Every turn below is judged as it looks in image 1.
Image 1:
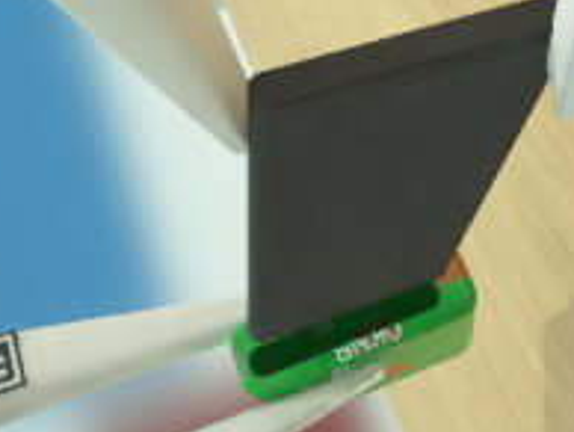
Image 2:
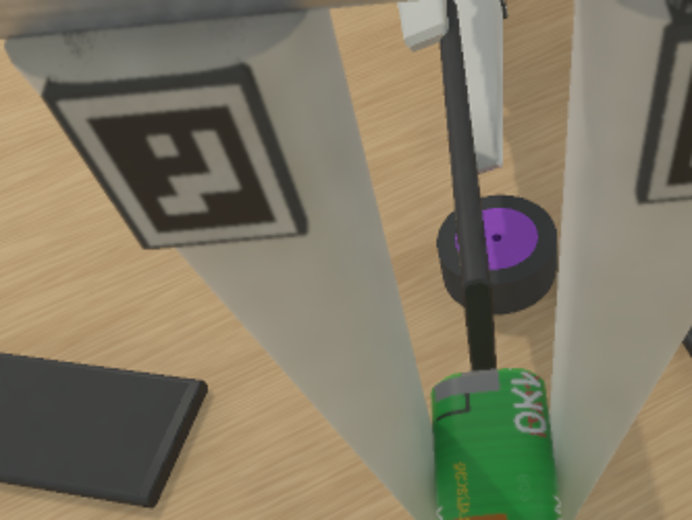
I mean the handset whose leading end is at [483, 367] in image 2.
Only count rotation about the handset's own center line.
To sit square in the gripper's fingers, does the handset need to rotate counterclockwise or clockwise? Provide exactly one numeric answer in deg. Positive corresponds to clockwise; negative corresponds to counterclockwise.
17

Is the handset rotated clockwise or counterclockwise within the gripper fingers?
counterclockwise
